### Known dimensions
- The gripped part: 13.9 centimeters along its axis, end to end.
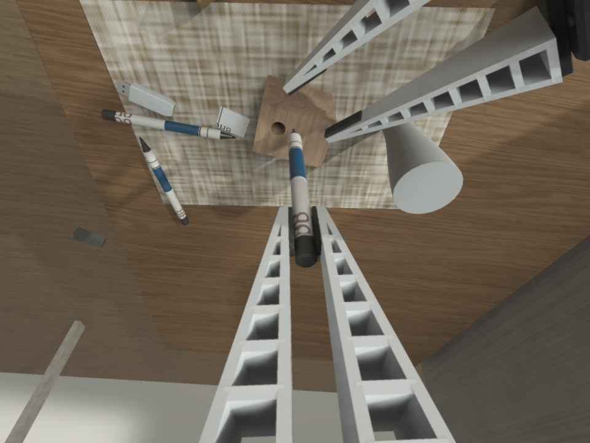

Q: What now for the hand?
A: Tilt the gripped part's back end 3° left and 3° to the far side, pivoting on its leading end. Move the gripped part 12.7 mm left and 6.3 mm to the far side. Then push it straight in.

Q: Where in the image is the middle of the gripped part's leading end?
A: [293, 129]

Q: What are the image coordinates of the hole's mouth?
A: [278, 129]

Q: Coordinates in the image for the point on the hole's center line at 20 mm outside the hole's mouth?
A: [276, 141]

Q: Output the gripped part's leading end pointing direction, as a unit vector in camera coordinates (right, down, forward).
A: [-0.05, -0.68, 0.73]

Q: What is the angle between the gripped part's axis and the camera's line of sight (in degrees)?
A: 25°

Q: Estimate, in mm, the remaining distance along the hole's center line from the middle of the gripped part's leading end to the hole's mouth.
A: 9.7 mm

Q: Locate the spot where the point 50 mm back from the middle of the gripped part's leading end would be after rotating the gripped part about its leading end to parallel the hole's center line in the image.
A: [292, 164]

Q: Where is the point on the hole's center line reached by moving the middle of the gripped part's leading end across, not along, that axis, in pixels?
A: [277, 134]

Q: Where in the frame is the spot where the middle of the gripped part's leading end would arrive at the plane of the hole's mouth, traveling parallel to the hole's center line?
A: [293, 123]
